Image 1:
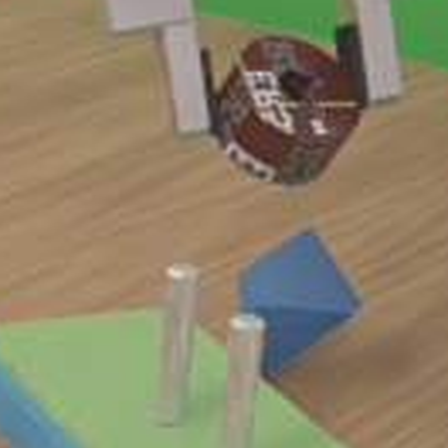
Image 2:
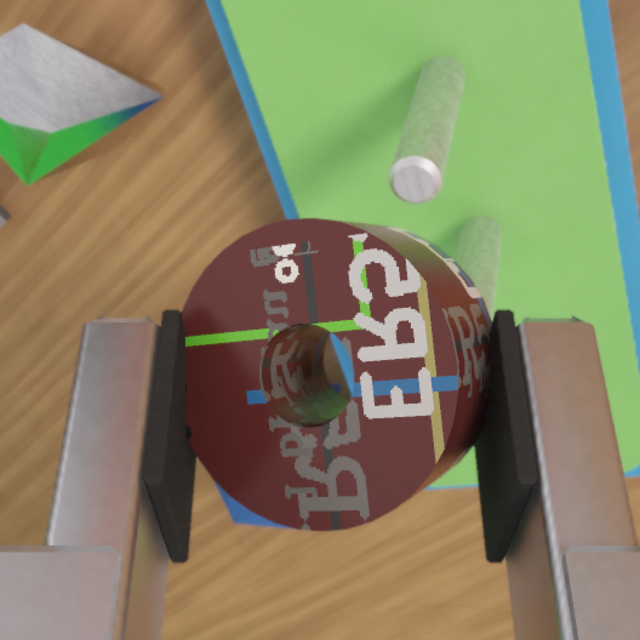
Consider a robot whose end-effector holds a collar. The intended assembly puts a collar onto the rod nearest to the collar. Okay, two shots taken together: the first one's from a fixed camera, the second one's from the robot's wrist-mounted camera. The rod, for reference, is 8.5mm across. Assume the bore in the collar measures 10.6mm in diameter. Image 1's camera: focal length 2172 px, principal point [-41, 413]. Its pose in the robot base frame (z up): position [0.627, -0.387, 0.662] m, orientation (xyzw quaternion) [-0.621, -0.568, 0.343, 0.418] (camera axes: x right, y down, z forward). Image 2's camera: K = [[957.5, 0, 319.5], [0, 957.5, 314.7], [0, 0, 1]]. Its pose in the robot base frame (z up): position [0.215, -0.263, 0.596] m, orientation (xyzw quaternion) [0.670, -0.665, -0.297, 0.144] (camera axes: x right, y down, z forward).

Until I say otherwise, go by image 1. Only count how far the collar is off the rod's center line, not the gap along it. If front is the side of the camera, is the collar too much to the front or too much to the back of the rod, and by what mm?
Too much to the front, 3.2 mm.
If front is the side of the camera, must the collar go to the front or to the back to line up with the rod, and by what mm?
To the back, 3.2 mm.
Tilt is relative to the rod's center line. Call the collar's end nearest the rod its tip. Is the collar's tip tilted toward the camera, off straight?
No.
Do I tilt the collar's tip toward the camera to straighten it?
Yes.
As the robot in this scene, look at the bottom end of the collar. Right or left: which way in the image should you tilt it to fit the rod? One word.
right
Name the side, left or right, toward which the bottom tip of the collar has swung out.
left
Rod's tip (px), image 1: [248, 319]
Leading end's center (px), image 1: [269, 133]
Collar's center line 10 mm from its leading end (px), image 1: [288, 105]
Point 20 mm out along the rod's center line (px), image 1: [256, 242]
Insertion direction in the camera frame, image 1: [-0.05, 0.91, 0.42]
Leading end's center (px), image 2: [364, 360]
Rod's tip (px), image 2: [413, 183]
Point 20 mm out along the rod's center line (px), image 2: [395, 251]
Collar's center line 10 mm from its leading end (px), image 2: [330, 369]
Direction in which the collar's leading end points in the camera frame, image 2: [0.41, -0.05, 0.91]
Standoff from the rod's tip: 48.6 mm
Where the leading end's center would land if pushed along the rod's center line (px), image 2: [418, 165]
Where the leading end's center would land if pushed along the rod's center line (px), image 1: [248, 323]
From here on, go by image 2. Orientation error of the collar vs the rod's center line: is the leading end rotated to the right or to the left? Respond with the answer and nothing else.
Right
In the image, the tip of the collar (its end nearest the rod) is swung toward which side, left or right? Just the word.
right
